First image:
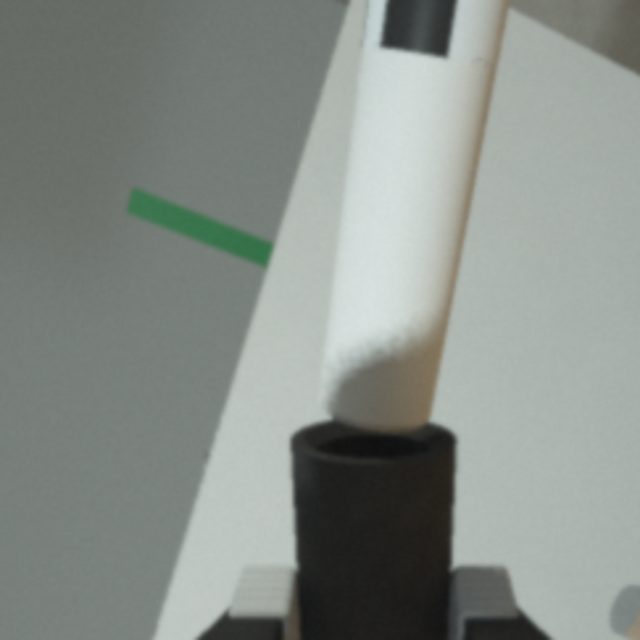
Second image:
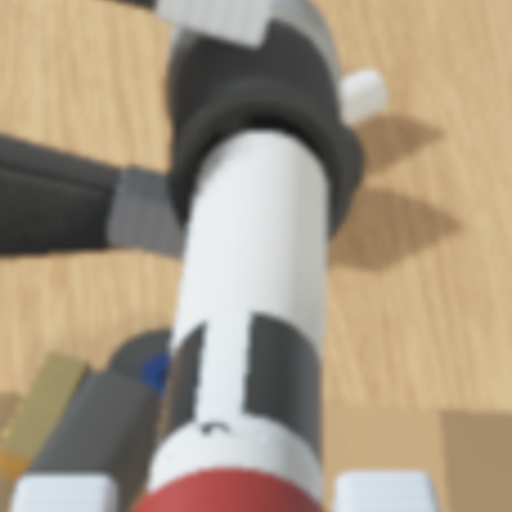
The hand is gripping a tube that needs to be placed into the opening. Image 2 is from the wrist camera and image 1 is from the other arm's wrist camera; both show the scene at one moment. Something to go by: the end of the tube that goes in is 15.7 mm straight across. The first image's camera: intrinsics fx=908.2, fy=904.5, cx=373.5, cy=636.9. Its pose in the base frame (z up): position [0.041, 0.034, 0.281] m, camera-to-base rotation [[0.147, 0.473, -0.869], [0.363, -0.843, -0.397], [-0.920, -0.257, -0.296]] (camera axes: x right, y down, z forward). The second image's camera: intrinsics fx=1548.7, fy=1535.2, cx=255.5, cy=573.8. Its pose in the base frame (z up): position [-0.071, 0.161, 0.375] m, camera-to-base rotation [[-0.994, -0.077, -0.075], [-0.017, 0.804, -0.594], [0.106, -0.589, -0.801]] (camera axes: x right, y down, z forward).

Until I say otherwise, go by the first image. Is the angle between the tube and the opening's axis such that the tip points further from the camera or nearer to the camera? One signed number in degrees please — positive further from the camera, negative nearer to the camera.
1.5
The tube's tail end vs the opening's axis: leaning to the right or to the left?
Right
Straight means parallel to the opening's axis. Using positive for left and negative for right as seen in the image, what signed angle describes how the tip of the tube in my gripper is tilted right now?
8.9°
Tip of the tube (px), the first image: (373, 414)
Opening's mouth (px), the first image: (373, 437)
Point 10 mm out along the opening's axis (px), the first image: (373, 364)
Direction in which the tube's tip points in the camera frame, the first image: [-0.15, 0.86, 0.49]
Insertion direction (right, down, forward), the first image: [0.00, 0.88, 0.48]
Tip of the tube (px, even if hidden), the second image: (262, 190)
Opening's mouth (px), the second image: (261, 181)
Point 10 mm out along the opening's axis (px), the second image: (263, 208)
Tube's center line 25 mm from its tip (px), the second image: (253, 293)
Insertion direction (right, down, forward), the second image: [-0.02, -0.53, 0.85]
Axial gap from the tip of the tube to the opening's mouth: 3.2 mm
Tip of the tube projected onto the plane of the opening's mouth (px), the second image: (261, 181)
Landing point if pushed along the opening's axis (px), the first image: (373, 437)
